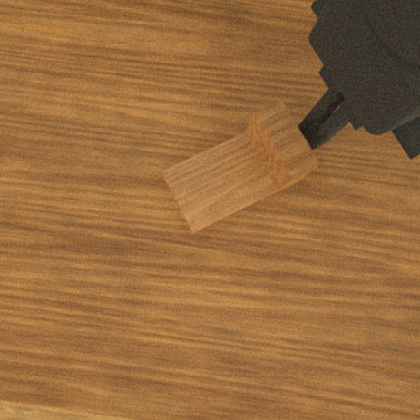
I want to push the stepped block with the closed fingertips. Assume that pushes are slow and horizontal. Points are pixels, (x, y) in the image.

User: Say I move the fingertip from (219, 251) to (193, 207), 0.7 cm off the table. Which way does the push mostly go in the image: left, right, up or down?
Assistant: up

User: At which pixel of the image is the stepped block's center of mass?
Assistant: (251, 163)

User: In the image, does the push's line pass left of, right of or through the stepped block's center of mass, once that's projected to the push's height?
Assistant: Left of it

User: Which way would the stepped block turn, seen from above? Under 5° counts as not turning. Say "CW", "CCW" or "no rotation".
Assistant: CW
